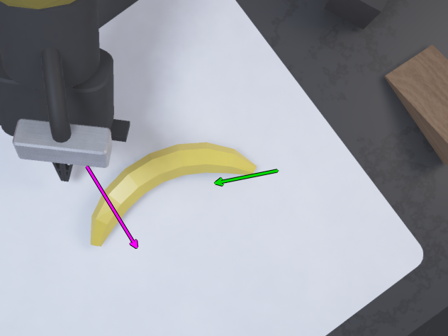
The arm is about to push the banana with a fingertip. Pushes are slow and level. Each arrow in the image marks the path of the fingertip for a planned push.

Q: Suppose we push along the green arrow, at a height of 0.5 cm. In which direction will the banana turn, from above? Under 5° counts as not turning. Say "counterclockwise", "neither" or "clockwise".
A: neither
